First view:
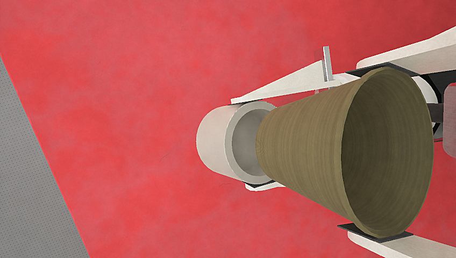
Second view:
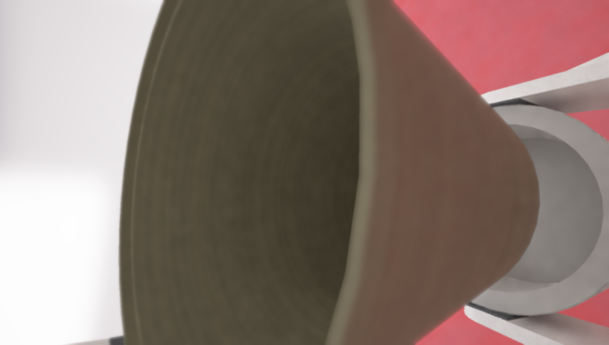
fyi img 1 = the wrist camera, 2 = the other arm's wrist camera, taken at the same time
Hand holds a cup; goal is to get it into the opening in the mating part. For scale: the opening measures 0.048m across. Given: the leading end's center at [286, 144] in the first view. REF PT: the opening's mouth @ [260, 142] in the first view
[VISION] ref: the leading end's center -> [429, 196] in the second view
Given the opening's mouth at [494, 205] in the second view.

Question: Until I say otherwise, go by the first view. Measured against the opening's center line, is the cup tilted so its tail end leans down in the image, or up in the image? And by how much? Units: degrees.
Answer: 0°

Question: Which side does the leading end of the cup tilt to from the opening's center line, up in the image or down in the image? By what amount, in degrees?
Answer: 0°

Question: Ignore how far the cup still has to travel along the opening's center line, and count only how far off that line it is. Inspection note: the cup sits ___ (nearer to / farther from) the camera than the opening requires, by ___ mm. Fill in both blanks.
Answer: Nearer to, 3.3 mm

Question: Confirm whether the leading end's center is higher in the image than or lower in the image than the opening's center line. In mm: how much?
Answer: higher, 0.2 mm

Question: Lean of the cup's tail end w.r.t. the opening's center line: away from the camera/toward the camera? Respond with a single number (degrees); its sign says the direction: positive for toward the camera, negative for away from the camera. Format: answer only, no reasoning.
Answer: 0
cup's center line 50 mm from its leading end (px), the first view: [367, 150]
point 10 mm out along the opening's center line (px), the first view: [269, 143]
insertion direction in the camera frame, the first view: [-0.49, 0.00, 0.87]
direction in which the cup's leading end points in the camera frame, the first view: [-0.49, 0.00, 0.87]
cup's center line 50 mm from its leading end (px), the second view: [248, 178]
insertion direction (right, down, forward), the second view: [0.78, 0.10, 0.62]
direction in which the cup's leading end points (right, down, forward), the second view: [0.78, 0.10, 0.62]
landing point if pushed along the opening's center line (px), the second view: [483, 201]
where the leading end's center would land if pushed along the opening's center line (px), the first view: [257, 141]

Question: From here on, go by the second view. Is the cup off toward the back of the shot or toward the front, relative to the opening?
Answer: Toward the back

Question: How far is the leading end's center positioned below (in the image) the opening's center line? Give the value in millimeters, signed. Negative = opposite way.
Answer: -1.0

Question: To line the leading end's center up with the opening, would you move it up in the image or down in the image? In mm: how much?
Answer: down, 1.0 mm
